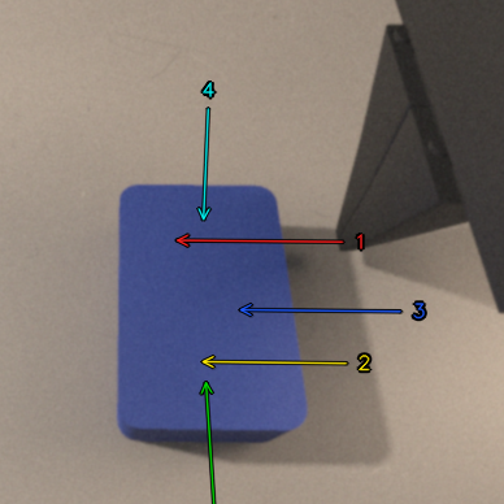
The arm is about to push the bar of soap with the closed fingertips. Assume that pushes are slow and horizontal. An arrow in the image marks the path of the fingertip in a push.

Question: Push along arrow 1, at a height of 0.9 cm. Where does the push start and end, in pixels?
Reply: From (342, 241) to (177, 240)

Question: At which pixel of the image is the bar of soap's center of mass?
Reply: (198, 308)

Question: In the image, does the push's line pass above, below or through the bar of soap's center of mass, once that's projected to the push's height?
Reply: Above it

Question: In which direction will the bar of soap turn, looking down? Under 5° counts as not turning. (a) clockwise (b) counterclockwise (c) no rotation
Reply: b
